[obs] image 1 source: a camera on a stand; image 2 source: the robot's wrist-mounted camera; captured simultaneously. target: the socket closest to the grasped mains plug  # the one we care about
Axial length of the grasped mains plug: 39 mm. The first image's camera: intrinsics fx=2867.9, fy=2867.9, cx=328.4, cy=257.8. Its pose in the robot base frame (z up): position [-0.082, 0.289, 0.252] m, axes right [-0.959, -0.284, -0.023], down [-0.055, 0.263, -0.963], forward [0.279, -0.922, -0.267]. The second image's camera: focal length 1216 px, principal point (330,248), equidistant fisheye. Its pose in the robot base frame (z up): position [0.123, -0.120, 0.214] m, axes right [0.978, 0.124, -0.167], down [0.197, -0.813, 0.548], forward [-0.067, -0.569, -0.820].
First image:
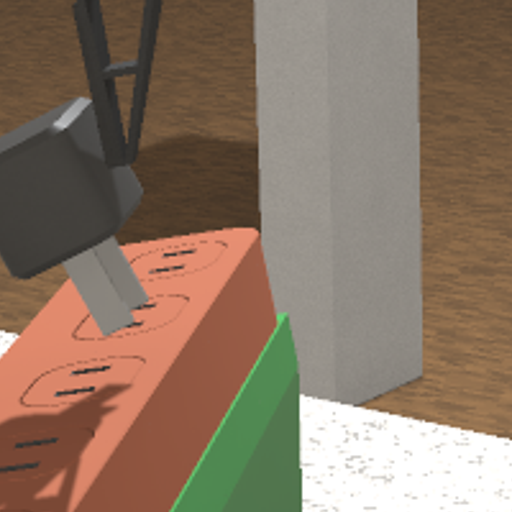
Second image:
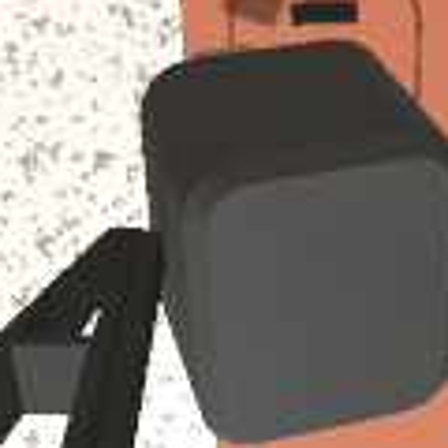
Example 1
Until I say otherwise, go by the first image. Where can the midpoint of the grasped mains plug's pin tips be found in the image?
(127,318)
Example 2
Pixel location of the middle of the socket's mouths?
(82,381)
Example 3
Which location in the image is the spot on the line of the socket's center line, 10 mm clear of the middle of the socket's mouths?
(71,329)
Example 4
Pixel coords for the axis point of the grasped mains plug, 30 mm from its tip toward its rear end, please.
(46,177)
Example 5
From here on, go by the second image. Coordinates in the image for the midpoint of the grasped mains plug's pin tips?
(223,107)
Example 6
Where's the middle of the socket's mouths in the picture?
(325,63)
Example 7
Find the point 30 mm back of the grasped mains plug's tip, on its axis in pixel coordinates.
(303,249)
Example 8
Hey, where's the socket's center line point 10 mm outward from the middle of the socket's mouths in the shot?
(325,102)
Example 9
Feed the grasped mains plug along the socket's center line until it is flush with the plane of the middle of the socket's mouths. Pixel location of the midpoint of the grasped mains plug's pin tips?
(230,65)
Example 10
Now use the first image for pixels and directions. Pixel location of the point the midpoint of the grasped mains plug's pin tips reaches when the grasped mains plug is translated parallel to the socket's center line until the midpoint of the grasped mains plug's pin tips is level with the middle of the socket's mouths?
(139,372)
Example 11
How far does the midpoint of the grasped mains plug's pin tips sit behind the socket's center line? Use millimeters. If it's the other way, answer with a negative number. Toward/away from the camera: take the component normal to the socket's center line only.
-3.0
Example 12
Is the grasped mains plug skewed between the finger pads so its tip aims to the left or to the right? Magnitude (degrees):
Right, 17.4 degrees
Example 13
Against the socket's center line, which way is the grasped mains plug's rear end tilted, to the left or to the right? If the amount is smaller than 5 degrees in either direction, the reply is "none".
Left
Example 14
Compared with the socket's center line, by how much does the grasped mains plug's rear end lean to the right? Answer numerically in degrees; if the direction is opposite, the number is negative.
-16.9
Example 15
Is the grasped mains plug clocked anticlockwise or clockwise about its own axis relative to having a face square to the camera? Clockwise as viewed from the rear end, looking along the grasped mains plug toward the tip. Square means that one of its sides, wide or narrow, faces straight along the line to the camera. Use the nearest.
Clockwise
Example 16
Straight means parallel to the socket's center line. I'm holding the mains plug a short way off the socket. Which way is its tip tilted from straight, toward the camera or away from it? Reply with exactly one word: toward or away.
toward
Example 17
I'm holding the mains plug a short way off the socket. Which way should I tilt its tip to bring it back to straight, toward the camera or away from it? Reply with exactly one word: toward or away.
away
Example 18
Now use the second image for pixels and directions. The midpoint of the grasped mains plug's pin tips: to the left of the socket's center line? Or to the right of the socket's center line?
Left
